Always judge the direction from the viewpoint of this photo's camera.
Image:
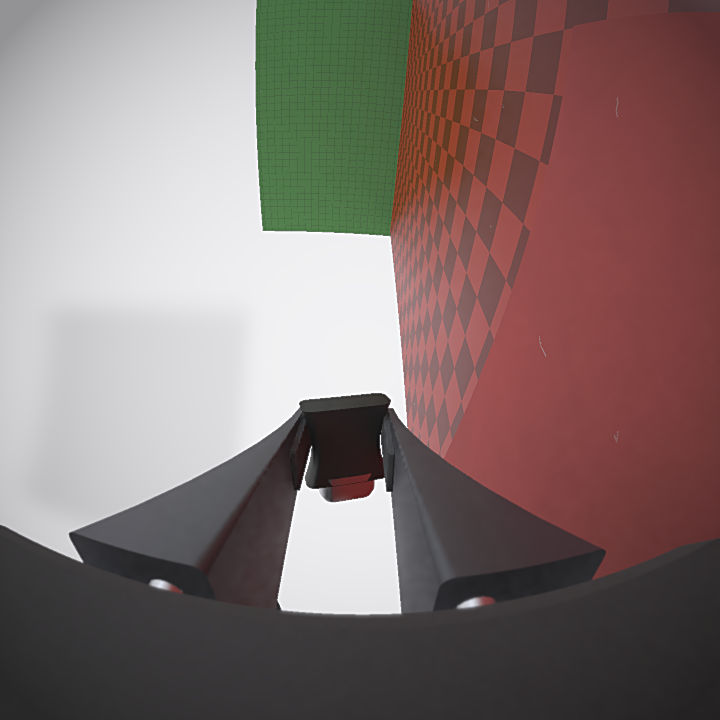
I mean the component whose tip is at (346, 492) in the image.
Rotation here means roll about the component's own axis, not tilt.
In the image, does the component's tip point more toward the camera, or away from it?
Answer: Away

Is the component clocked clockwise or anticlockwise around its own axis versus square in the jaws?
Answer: Anticlockwise
